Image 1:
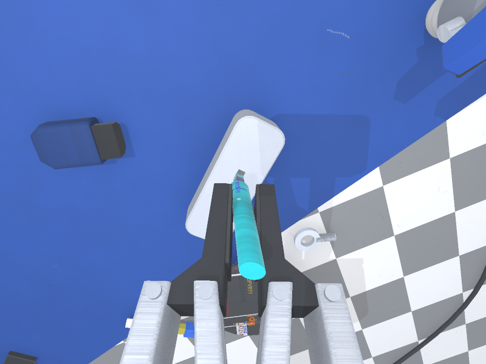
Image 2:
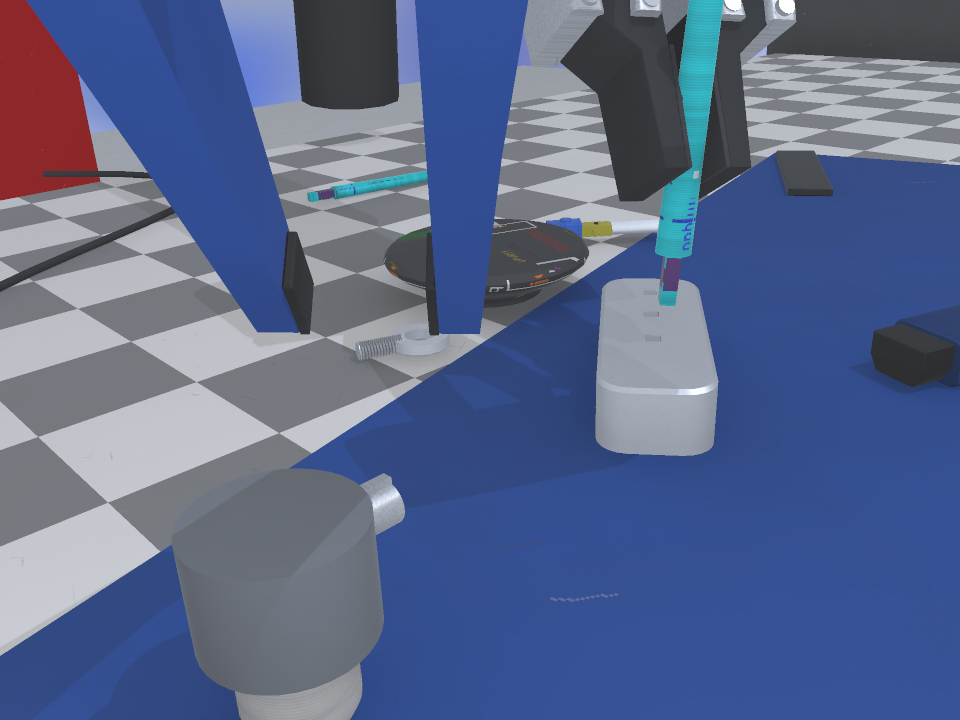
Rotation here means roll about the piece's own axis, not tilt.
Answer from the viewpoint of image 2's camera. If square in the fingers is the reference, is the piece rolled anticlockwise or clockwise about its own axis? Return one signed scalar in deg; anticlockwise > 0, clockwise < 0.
-21.5
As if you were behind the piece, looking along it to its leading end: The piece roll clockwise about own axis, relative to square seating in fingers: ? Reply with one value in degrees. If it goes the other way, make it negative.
+21.5
